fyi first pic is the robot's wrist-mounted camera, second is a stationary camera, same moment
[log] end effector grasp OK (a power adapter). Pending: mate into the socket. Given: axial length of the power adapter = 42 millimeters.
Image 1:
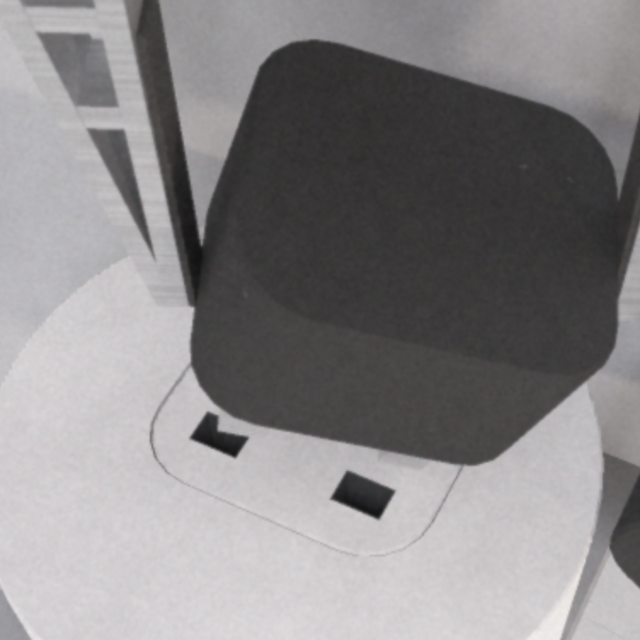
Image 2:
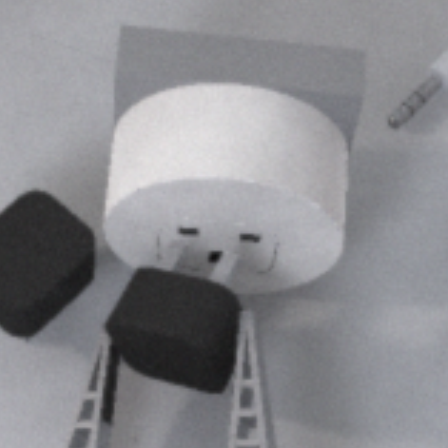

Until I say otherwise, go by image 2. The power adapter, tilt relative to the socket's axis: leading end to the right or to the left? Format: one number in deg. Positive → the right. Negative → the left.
22

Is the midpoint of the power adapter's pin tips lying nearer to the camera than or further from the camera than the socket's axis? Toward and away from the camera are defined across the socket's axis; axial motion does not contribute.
Further

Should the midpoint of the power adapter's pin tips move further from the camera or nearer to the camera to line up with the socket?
Nearer

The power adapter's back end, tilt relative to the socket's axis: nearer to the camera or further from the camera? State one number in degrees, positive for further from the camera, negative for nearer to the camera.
-1

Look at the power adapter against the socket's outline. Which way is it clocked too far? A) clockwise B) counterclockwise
B

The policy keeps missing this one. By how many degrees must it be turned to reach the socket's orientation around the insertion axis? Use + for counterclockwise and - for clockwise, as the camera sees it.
-24°
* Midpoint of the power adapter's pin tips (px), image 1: (327, 374)
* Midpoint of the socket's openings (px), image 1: (323, 412)
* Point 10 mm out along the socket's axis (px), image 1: (320, 369)
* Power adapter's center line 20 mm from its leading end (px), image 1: (375, 305)
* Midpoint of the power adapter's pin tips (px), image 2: (215, 265)
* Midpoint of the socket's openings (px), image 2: (217, 247)
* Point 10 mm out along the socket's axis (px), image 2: (215, 271)
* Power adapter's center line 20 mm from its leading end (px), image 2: (191, 309)
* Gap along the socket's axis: 6.4 mm
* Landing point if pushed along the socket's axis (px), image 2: (217, 249)
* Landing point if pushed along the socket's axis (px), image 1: (329, 402)
